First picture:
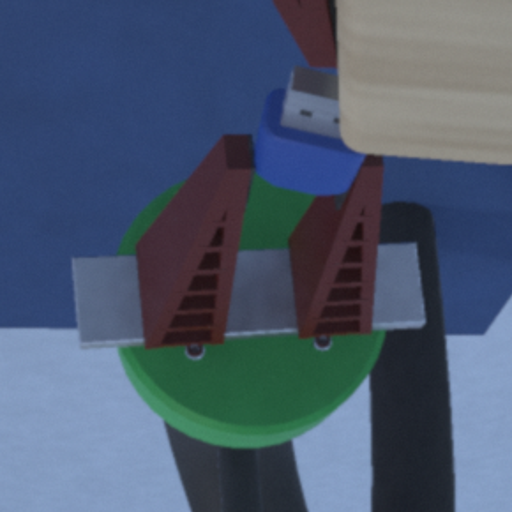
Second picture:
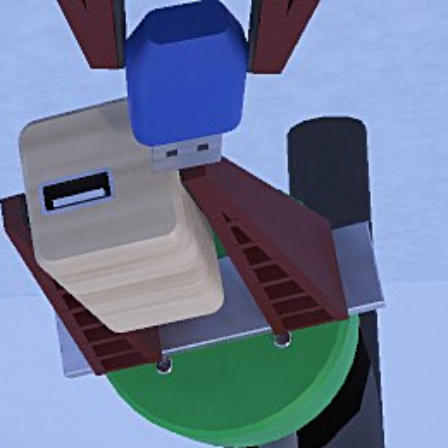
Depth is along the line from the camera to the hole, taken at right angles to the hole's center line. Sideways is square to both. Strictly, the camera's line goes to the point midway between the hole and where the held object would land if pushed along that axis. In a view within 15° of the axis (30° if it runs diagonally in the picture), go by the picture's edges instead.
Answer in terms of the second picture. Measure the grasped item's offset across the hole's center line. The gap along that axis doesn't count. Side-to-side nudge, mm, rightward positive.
-19 mm
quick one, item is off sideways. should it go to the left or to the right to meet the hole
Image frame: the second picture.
to the left
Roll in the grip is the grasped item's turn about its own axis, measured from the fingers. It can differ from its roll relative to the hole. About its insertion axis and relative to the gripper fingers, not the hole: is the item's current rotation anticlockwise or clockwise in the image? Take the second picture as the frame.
anticlockwise
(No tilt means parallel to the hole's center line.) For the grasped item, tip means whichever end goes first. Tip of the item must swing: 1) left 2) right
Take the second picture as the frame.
2
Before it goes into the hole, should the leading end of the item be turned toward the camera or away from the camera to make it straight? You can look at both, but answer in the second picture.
away
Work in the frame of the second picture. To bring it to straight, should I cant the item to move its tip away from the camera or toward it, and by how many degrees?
Tip away from the camera, 3°
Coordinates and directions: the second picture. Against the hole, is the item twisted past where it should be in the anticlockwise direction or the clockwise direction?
anticlockwise
